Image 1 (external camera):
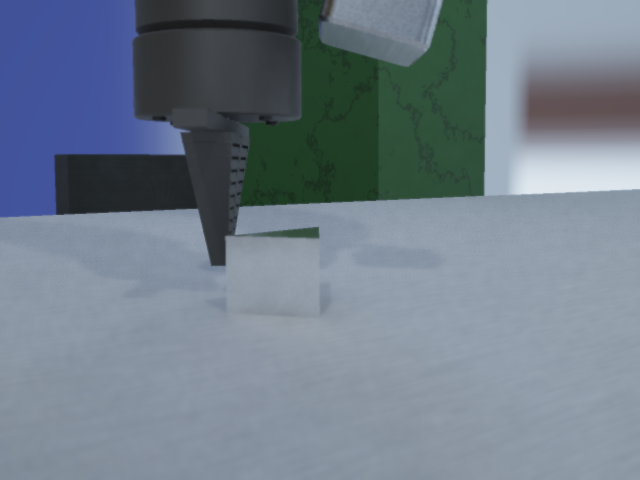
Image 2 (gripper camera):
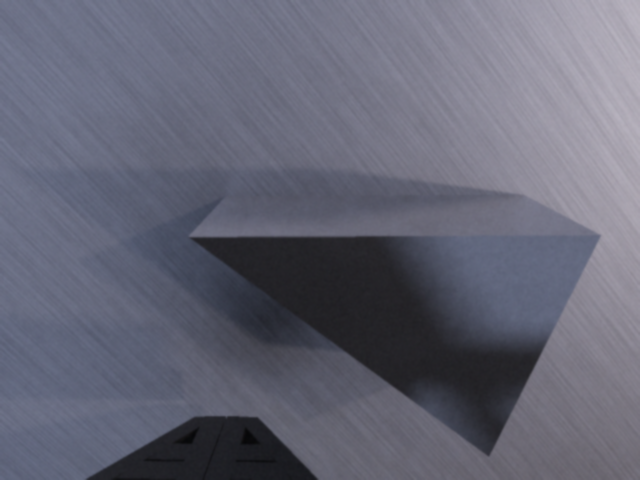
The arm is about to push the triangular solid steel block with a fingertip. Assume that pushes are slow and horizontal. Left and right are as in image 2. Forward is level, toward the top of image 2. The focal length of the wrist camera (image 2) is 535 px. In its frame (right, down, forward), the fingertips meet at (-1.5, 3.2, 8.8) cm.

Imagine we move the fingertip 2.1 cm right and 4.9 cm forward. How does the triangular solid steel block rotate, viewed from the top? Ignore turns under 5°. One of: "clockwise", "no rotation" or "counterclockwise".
clockwise

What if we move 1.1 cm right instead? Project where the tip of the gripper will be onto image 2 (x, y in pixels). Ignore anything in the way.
(296, 432)

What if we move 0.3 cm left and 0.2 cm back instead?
(207, 444)
